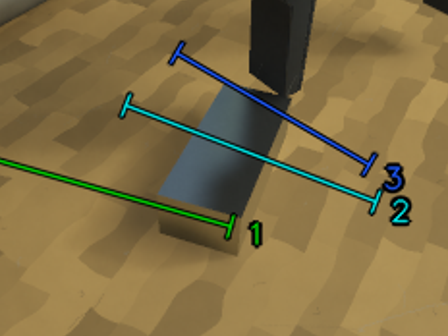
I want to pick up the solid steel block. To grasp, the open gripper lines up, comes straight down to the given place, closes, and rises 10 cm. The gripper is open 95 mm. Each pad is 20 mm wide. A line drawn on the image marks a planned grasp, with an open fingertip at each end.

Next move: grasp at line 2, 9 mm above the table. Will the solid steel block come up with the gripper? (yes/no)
yes
